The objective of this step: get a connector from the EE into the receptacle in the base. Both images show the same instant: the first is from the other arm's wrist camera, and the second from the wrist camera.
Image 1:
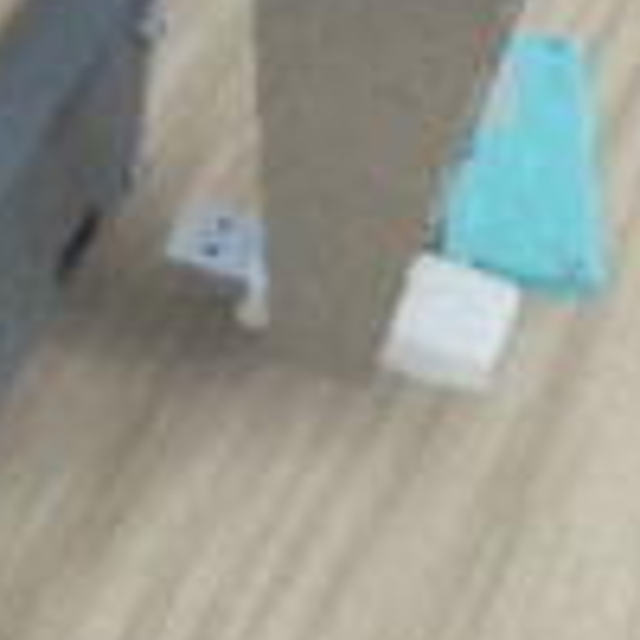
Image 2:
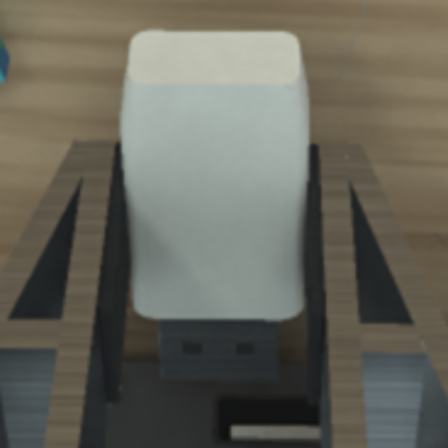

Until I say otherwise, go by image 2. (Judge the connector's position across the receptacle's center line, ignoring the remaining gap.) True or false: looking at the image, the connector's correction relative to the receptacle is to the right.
True
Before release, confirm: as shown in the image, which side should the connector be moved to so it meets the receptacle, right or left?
Right
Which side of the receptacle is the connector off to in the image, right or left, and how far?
Left, 5.9 mm
